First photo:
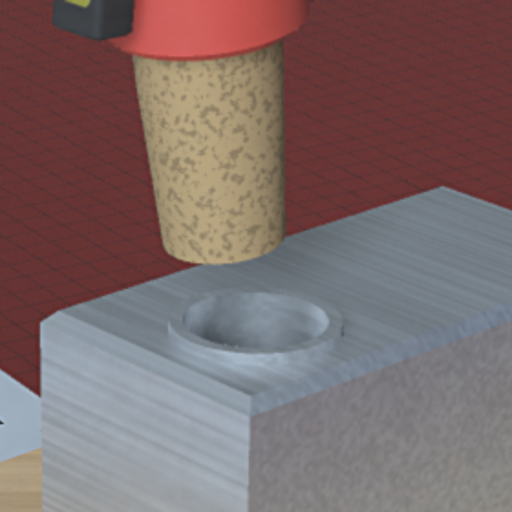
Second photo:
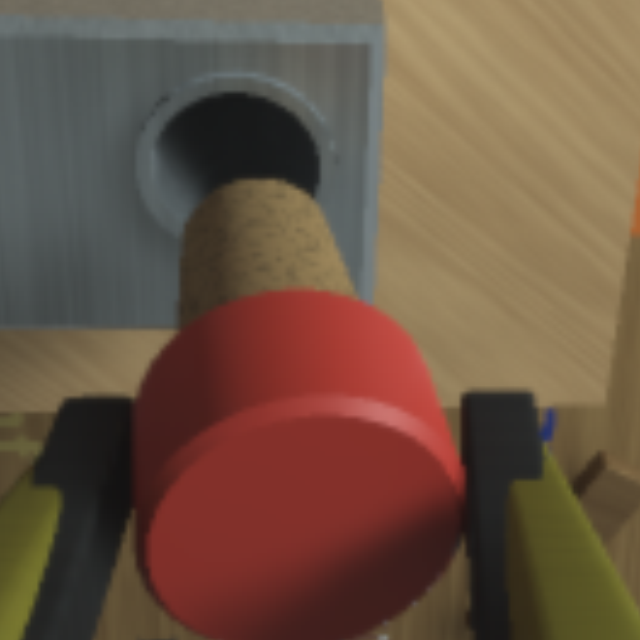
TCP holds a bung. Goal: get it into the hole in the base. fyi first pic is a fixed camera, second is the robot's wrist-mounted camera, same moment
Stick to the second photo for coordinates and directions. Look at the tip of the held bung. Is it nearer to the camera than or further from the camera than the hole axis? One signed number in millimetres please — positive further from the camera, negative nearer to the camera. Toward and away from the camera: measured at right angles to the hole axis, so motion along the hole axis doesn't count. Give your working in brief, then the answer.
The second photo: tip at (255, 243), hole at (236, 169)
The first photo: tip at (224, 237), hole at (255, 319)
Let g be the gap along the axis, d the offset away from the second photo's camera, and s the offset to the right in the second photo
s ≈ 2.7 mm
In the second photo it looks 7.6 mm out along the axis: 0.44 g + 0.9 d - 0.02 s = 7.6
In the first photo it looks 10.2 mm out along the axis: 0.93 g + 0.29 d - 0.24 s = 10.2
Solving: g = 10.6 mm, d = 3.3 mm
Final answer: 3.3
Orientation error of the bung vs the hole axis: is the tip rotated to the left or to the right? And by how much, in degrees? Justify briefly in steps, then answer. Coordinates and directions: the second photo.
Tip at (255, 243)
30 mm back along its center line: (287, 422)
If it were straight, that would be at (245, 417)
The difference has a component of 41.8 px to the right
At about 11.91 px/mm, that's 41.8 / 11.91 = 3.5 mm
Its rear end leans asin(3.5 / 30) = 7° that way, so its tip points to the left
Final answer: 7° left
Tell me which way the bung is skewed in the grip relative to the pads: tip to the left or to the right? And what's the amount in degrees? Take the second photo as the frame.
11° left
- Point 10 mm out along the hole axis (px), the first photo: (257, 245)
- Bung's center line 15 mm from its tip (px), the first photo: (214, 126)
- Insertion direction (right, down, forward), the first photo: [0.00, 0.88, 0.48]
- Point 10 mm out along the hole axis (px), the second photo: (232, 211)
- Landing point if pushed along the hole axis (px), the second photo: (258, 198)
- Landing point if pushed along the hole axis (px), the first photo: (222, 316)
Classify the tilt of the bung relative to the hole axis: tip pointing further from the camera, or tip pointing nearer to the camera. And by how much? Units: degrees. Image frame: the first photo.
4° further
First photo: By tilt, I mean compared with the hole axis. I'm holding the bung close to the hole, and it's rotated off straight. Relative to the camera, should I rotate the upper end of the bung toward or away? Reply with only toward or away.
away
